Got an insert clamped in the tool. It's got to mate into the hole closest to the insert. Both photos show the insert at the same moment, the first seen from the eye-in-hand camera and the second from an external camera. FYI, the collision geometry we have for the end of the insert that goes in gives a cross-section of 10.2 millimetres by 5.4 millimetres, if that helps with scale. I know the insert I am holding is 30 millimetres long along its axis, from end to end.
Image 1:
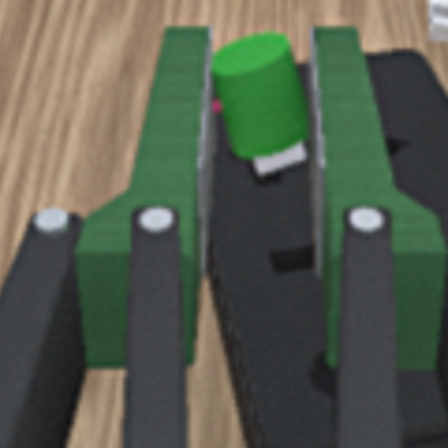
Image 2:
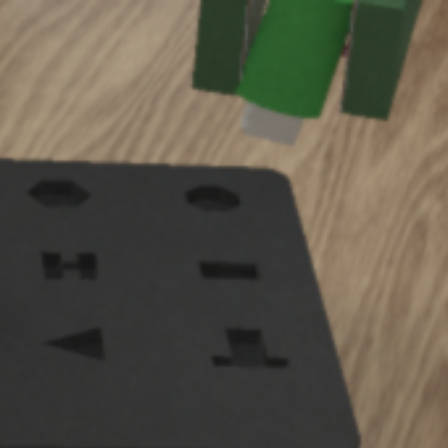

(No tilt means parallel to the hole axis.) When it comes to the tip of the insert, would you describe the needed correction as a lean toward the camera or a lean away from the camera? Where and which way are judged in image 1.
Toward

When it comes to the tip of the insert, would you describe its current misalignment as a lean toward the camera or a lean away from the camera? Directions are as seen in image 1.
Away

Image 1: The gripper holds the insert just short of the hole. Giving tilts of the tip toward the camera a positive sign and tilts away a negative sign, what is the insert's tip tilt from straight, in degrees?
-7°

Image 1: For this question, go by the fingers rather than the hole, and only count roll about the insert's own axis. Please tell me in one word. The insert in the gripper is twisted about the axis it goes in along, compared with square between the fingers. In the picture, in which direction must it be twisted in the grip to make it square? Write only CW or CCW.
CW

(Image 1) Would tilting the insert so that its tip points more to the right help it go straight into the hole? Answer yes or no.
no

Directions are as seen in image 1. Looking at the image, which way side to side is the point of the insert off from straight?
Right

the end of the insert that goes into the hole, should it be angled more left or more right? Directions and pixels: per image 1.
left

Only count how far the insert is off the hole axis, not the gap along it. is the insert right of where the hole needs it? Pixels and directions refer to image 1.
no

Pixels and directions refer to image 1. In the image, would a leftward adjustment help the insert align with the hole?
No
